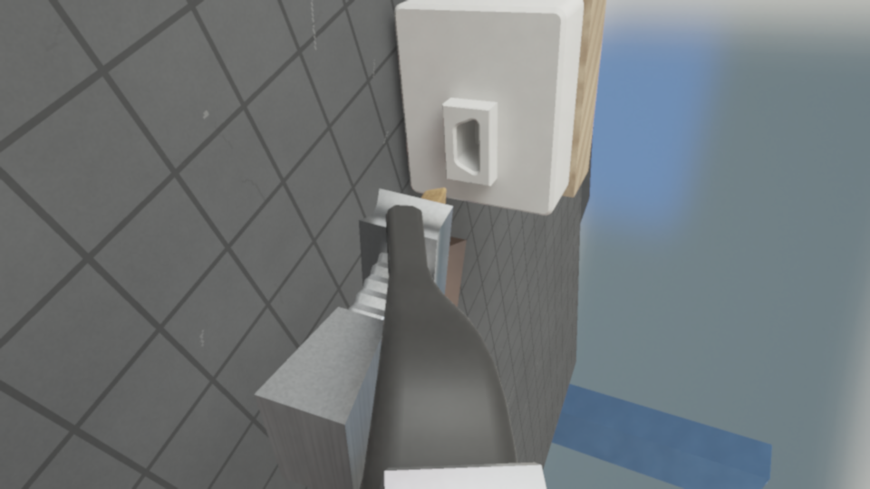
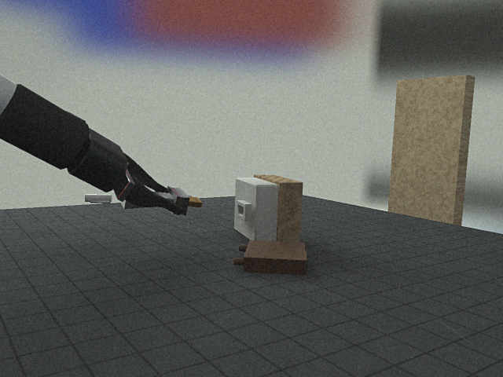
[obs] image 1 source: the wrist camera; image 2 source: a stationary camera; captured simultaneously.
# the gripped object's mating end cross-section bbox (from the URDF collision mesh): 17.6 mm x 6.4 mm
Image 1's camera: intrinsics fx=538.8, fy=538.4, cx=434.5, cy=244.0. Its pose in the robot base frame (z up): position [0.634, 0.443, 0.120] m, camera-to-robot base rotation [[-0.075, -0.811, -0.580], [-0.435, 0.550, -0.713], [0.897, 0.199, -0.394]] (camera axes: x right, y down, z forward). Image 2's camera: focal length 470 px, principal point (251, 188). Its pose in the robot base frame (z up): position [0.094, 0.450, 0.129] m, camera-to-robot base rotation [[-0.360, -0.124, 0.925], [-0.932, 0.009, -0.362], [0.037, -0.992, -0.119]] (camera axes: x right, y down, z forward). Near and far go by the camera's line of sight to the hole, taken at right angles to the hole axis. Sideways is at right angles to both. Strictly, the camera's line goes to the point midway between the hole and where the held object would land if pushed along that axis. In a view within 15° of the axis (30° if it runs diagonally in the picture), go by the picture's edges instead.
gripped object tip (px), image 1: (434, 208)
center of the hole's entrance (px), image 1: (466, 146)
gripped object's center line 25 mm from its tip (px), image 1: (404, 267)
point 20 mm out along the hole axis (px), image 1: (442, 170)
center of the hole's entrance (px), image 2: (240, 210)
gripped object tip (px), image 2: (199, 202)
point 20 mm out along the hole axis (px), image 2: (222, 210)
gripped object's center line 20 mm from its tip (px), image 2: (180, 200)
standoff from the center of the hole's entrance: 44 mm
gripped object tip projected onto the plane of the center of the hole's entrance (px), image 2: (240, 202)
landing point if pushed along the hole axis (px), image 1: (489, 149)
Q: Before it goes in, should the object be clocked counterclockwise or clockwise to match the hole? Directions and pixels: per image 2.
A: counterclockwise
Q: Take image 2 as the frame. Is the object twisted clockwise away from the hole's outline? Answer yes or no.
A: Yes
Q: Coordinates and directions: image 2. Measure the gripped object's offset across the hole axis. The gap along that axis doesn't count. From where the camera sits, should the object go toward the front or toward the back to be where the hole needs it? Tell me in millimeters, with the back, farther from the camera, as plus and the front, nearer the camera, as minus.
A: +1 mm
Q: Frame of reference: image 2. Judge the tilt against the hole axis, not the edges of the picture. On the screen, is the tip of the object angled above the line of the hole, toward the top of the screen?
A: No
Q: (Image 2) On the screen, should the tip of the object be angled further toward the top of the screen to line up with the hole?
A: Yes
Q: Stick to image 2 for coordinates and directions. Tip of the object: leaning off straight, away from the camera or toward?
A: Away
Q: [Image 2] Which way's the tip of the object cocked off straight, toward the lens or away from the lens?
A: Away
